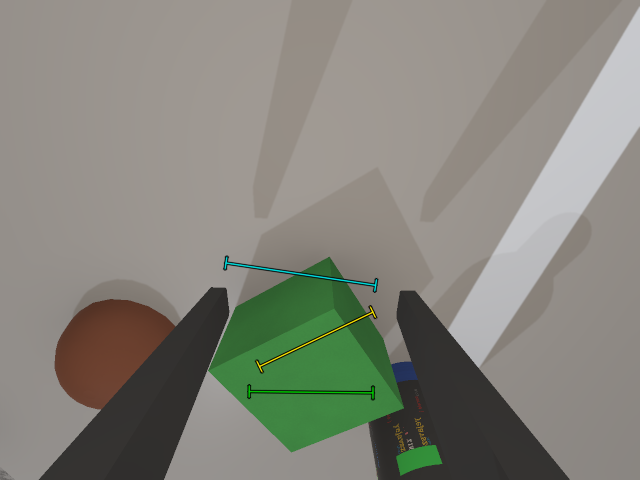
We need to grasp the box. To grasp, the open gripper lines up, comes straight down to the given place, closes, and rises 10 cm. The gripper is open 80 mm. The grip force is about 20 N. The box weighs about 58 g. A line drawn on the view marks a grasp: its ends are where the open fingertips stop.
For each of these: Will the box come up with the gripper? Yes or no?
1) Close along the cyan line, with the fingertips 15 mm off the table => No
